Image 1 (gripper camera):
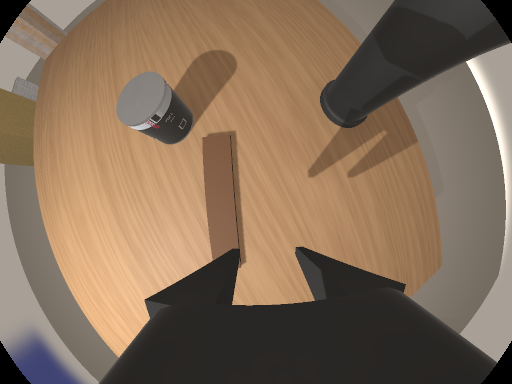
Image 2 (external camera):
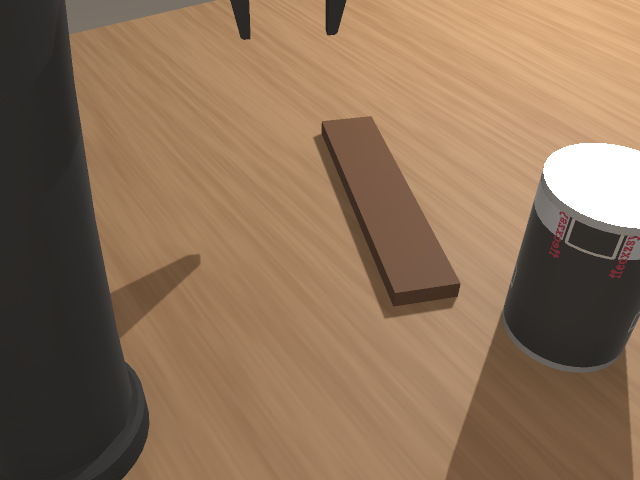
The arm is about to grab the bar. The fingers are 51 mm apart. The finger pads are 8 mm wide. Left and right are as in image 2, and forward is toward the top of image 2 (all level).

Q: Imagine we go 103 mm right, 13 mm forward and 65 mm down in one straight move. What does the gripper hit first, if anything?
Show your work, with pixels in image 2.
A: Path of the gripper's tip: (288, 35) to (429, 113)
Height above the table: 121 mm to 55 mm
Nothing is in the way.
Answer: Nothing
